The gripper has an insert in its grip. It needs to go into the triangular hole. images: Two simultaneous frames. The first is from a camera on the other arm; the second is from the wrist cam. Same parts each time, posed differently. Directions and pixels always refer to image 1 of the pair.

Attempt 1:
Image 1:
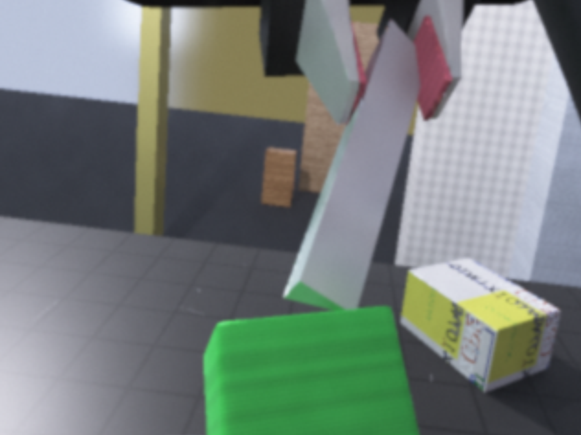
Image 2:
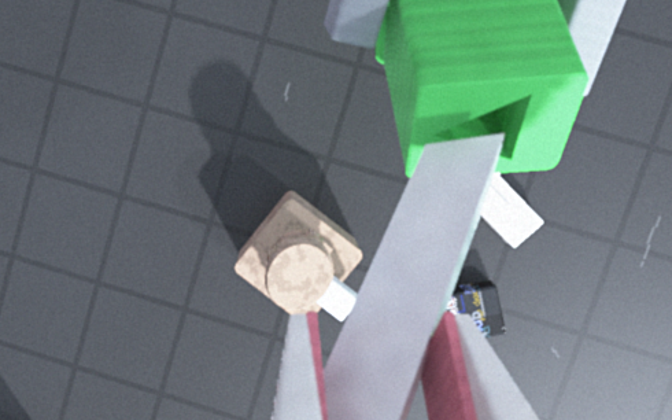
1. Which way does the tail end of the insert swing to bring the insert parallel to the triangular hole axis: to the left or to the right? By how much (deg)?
left, 27.0 deg
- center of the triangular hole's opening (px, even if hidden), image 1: (292, 332)

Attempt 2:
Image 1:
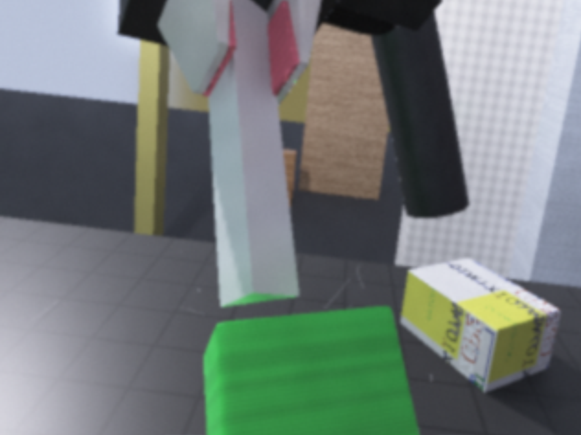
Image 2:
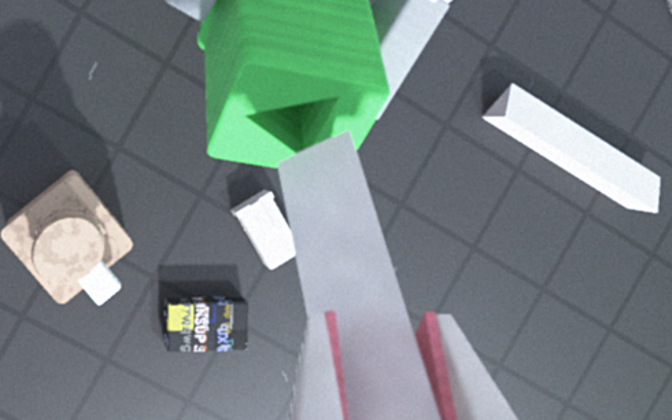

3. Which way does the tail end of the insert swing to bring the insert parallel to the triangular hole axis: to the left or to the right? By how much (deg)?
left, 1.0 deg
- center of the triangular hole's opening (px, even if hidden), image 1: (292, 332)

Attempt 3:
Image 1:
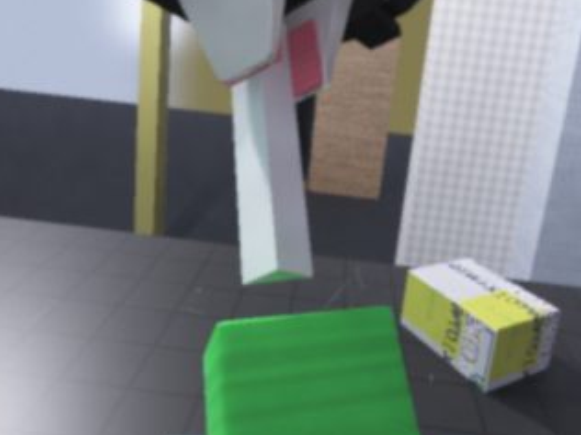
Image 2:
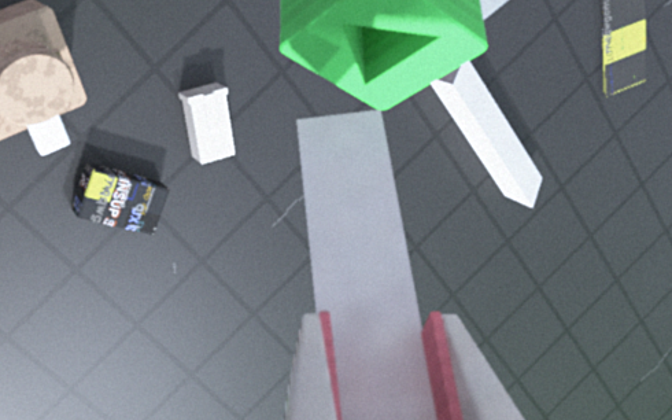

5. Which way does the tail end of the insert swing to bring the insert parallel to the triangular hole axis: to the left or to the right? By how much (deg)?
left, 2.3 deg
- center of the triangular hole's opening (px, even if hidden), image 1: (292, 332)
